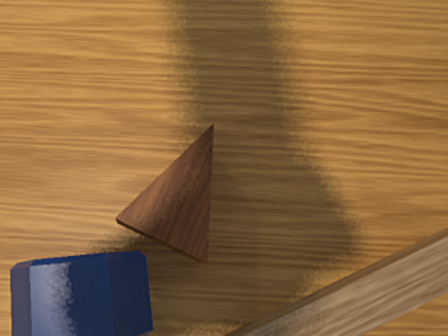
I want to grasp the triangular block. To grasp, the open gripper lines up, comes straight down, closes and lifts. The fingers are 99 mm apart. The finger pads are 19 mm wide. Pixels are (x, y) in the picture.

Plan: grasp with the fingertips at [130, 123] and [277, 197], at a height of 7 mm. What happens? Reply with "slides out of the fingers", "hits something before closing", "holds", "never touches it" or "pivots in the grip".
holds
